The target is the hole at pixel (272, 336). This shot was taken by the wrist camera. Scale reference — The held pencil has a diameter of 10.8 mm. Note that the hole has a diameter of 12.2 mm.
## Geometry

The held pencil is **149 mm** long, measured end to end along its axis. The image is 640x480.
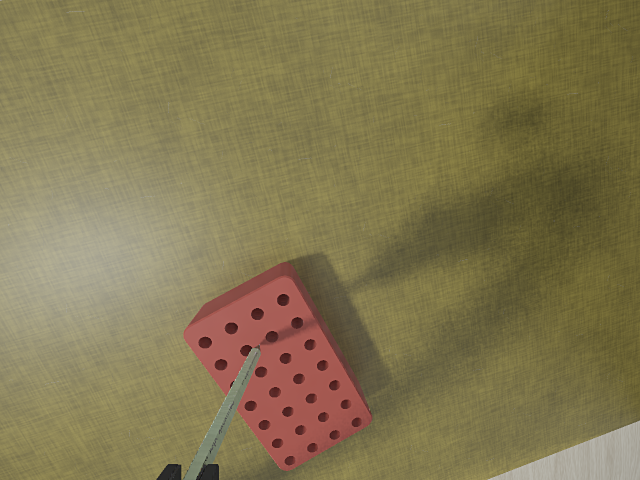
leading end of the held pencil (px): x=259, y=344
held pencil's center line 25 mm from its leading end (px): x=251, y=360
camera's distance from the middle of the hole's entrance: 25.9 cm
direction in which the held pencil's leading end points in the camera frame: [0.02, -0.11, 0.99]
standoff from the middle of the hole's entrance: 0.2 mm
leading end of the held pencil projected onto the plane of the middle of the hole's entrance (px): x=259, y=344
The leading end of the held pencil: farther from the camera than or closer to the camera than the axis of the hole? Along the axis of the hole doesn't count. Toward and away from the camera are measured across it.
farther
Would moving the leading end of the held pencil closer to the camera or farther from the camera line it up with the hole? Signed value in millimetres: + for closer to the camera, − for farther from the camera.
8.9
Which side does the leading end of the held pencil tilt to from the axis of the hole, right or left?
right
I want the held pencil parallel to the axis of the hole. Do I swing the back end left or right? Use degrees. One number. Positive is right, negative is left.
9
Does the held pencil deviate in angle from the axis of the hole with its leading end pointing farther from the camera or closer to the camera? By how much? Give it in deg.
2° farther
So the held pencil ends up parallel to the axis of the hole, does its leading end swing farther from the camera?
no
